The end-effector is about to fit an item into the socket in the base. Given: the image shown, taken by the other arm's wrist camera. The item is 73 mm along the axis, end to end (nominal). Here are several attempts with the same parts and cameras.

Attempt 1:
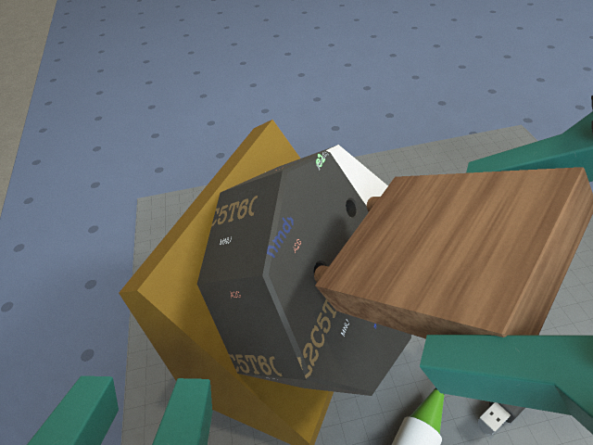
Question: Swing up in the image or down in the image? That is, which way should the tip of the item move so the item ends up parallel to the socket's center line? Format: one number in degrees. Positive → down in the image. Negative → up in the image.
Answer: 11
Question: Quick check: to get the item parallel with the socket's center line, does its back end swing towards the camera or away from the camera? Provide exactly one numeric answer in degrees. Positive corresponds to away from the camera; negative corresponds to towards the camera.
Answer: 12
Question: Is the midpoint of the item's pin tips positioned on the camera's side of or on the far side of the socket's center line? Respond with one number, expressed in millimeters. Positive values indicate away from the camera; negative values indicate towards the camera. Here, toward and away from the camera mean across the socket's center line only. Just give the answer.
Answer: -4.5
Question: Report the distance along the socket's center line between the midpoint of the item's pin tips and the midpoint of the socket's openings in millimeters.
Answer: 7.6 mm

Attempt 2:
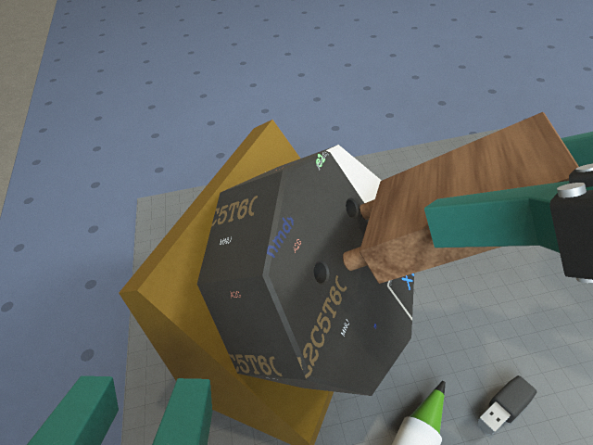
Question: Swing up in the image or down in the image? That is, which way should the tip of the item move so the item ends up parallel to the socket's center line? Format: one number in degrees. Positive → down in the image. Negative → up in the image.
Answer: -9
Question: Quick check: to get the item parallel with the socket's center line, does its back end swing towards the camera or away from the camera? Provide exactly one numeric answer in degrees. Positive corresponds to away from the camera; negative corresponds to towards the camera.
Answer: -12
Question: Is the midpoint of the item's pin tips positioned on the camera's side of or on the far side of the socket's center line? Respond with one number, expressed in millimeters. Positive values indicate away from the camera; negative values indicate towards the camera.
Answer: 0.1
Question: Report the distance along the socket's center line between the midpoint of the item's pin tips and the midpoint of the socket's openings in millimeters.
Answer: 8.4 mm

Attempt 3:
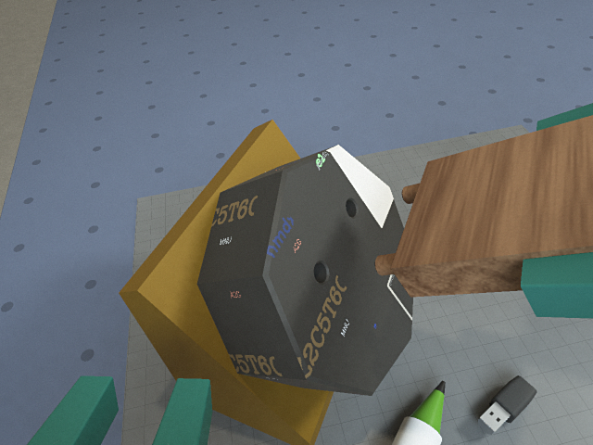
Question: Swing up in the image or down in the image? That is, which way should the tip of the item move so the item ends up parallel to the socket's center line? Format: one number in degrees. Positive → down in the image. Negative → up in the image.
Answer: 0
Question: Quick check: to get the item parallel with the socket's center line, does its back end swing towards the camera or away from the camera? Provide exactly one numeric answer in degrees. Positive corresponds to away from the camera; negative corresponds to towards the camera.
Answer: 0
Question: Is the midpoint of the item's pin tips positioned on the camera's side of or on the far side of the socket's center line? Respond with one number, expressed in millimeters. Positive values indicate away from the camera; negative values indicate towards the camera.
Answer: 0.0
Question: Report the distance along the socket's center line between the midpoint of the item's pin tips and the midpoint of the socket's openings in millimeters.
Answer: 24.8 mm

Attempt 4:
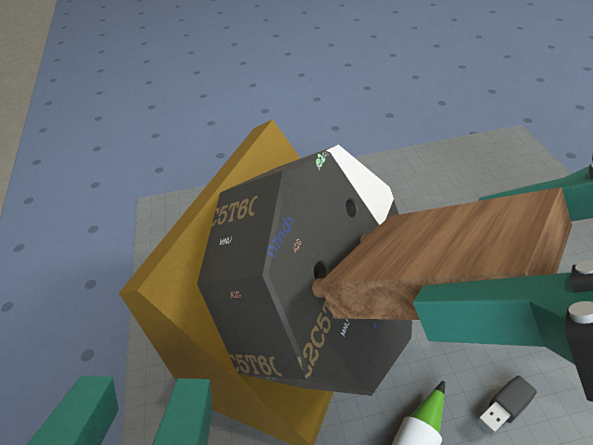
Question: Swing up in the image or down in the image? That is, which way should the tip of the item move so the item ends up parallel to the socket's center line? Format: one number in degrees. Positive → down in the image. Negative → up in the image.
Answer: 2
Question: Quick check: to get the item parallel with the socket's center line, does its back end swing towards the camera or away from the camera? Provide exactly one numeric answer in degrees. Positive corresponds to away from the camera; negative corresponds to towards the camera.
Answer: 1
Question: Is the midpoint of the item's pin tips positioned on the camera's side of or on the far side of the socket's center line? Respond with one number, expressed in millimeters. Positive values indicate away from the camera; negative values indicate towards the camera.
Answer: -1.4
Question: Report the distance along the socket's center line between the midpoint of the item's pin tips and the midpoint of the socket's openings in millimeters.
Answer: 1.2 mm

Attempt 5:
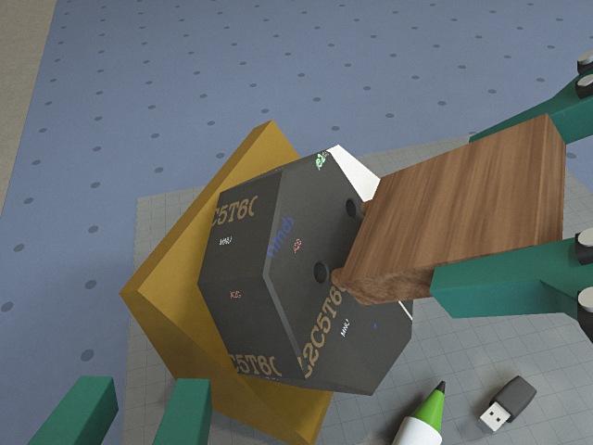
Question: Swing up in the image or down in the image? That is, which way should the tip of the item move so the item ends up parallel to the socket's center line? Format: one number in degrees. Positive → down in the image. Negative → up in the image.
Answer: -4
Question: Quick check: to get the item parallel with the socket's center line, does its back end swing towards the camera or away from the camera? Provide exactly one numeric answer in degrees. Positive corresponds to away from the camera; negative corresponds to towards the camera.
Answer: 5
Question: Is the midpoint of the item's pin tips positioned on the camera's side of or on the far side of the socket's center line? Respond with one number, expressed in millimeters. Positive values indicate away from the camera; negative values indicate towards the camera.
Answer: 1.9
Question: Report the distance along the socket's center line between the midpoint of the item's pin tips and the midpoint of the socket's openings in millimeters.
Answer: 4.8 mm

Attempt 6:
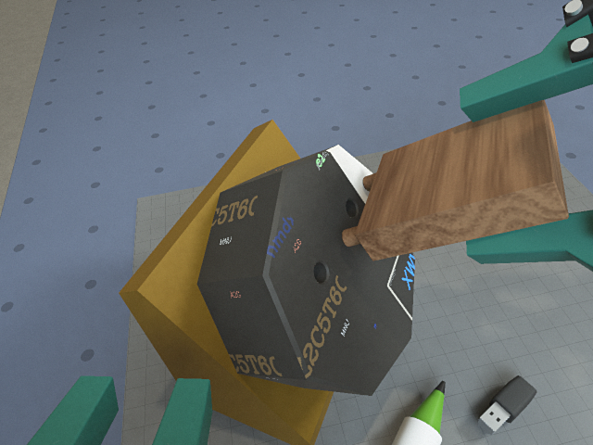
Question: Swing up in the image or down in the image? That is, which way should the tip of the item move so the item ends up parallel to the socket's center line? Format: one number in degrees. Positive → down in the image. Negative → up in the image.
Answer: -4
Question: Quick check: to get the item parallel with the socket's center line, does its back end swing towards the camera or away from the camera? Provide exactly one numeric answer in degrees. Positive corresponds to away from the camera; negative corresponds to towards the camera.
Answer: -5
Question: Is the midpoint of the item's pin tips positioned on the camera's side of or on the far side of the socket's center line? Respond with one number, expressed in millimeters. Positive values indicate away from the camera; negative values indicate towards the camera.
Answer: 12.9
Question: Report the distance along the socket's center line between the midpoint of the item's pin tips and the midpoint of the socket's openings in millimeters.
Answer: 2.7 mm

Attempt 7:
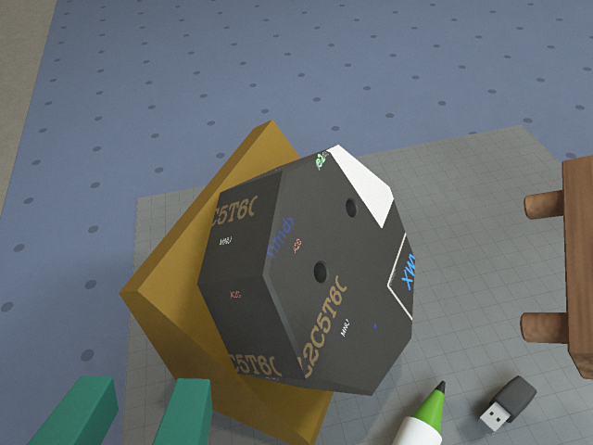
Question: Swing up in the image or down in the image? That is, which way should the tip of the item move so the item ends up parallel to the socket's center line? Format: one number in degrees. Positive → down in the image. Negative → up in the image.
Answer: 2
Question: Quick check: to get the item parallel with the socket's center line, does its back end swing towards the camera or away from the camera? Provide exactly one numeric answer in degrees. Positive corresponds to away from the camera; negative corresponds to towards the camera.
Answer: -2
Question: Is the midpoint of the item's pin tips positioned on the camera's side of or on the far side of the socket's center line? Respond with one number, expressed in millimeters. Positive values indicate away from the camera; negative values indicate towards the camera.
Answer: -17.2
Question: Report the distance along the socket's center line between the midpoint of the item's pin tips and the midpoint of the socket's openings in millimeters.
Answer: 69.7 mm

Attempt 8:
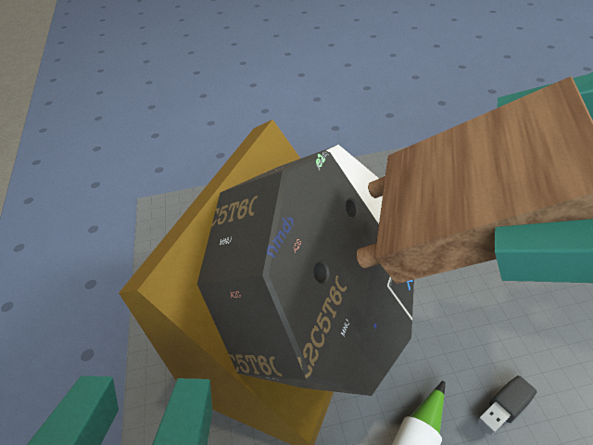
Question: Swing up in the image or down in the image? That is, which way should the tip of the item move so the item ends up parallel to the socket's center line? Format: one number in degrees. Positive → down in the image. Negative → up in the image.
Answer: -7
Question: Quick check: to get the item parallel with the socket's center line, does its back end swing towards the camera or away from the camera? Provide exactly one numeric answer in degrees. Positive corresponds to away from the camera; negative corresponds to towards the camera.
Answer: -7
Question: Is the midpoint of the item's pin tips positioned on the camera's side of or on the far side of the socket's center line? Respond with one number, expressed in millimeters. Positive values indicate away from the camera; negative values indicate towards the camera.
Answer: -3.3
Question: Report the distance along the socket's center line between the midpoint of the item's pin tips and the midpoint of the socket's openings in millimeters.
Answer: 16.5 mm
